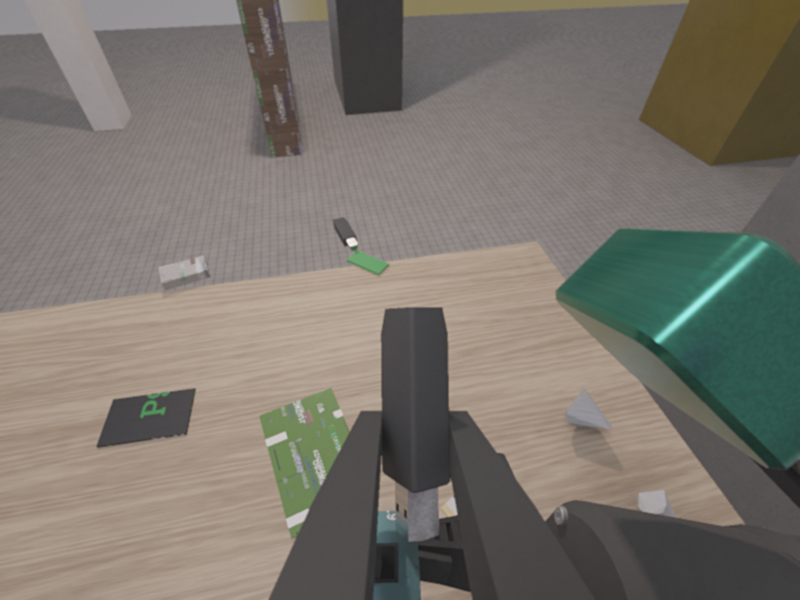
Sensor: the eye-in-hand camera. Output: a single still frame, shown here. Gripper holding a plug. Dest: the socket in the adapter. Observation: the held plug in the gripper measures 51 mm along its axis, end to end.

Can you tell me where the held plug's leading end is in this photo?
[415, 532]
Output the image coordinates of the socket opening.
[375, 562]
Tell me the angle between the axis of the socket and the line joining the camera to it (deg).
46 degrees
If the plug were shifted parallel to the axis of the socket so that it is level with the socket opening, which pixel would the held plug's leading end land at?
[415, 543]
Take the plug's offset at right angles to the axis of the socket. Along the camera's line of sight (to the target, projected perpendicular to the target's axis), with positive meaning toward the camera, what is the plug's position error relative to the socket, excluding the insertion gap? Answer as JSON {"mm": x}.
{"mm": -5}
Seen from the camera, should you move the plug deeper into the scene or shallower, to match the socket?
Shallower
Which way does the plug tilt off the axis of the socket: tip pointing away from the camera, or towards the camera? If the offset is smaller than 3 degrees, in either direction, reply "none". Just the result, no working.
Towards
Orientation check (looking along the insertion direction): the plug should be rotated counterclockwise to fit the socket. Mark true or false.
False
